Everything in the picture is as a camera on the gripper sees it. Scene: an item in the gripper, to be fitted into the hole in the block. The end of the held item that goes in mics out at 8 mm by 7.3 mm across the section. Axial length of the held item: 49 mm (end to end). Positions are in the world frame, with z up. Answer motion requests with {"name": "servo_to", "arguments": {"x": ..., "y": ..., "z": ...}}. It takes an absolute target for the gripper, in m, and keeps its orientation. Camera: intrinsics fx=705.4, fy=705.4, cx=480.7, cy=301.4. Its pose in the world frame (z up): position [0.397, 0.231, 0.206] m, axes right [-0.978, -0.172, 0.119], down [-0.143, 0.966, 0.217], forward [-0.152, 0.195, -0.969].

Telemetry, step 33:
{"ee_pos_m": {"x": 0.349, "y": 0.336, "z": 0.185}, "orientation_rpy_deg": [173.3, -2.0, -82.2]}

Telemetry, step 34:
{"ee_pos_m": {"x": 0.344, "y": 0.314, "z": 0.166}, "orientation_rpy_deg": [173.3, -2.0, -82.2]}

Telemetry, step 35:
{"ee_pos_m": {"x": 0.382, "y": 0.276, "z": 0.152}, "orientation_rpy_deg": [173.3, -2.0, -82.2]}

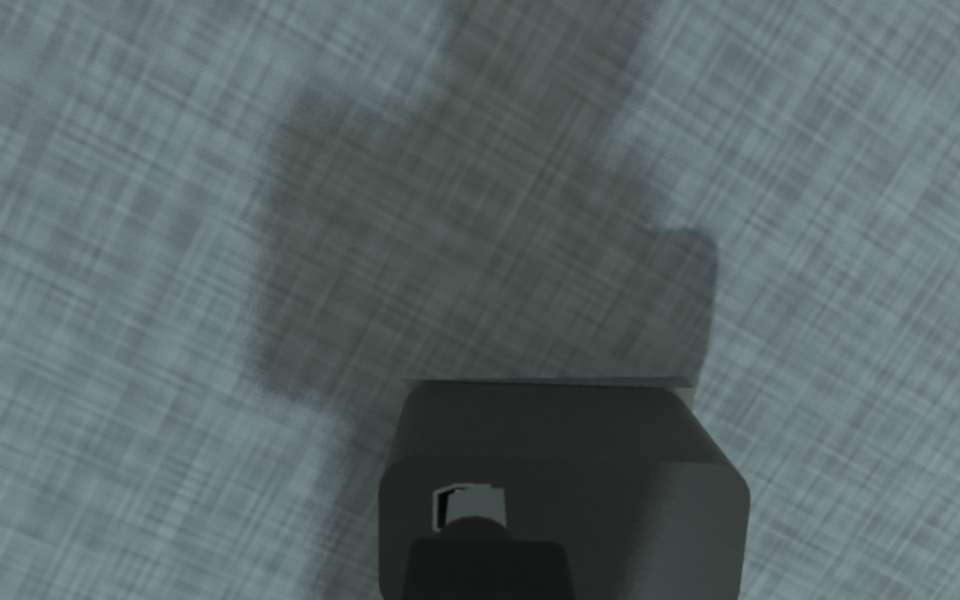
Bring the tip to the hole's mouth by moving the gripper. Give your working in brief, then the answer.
Now at {"x": 0.382, "y": 0.276, "z": 0.152}
Move by {"x": -0.001, "y": 0.007, "z": -0.014}
x: 0.382 - 0.001 = 0.381
y: 0.276 + 0.007 = 0.283
z: 0.152 - 0.014 = 0.138
Answer: {"name": "servo_to", "arguments": {"x": 0.381, "y": 0.283, "z": 0.138}}
